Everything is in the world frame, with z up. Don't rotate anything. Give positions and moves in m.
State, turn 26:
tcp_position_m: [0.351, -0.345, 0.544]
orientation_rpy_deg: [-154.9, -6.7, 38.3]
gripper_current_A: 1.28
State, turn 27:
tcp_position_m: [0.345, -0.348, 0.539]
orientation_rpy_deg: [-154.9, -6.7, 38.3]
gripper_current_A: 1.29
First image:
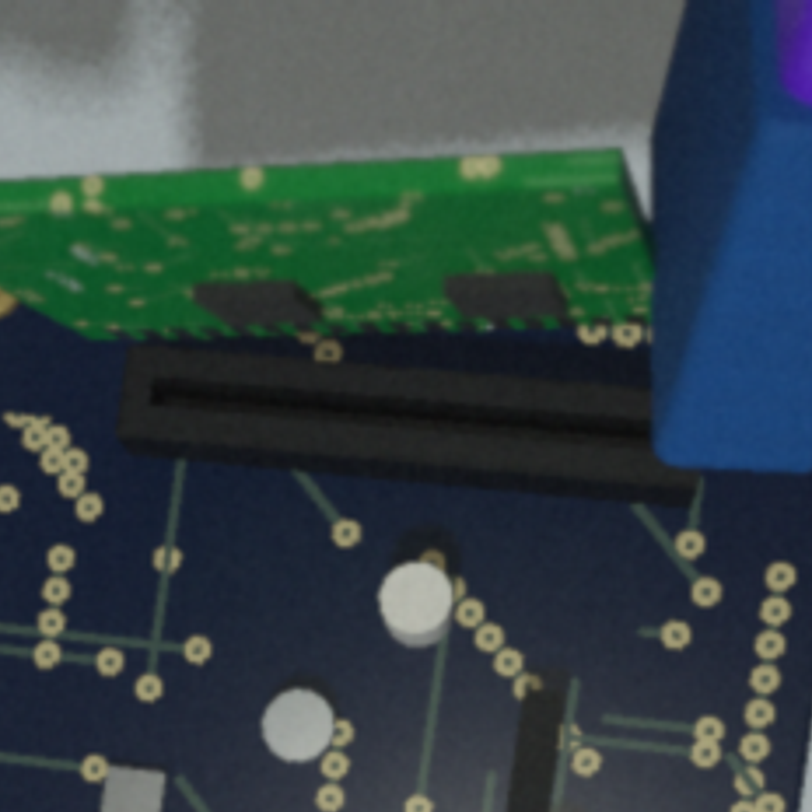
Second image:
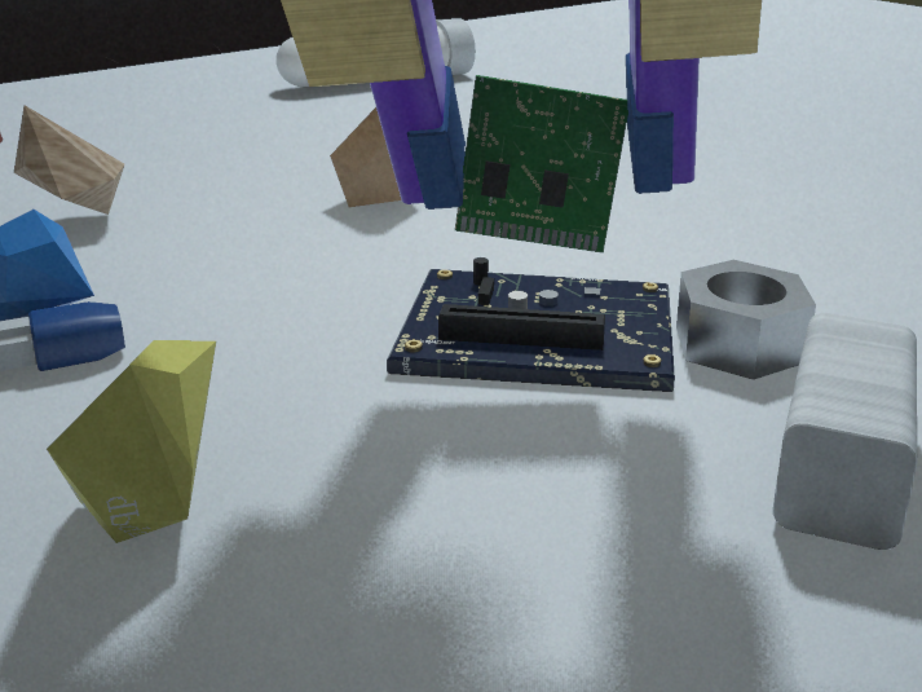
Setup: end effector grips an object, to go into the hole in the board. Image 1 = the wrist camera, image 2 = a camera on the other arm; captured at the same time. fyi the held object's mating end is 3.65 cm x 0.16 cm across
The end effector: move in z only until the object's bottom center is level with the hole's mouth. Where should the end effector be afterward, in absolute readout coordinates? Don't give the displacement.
[0.345, -0.348, 0.519]

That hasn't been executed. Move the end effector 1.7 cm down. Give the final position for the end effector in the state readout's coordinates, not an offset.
[0.345, -0.348, 0.522]
